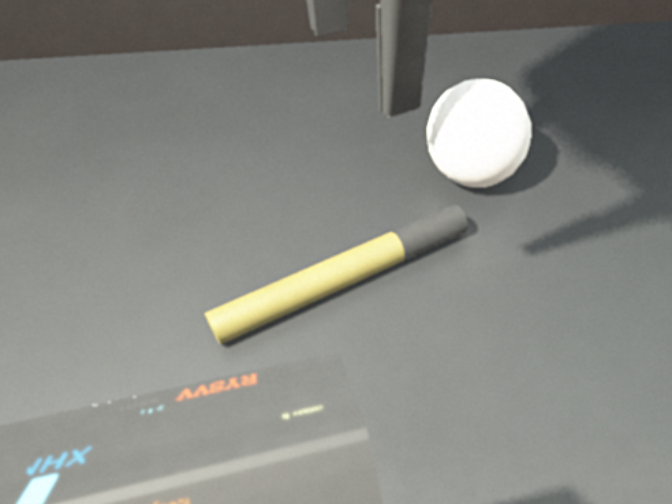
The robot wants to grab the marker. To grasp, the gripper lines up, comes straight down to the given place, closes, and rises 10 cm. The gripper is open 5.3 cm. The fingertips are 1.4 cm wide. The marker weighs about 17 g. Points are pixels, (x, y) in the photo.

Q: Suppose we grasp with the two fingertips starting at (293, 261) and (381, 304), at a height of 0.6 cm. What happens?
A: It's held firmly, and lifts cleanly.
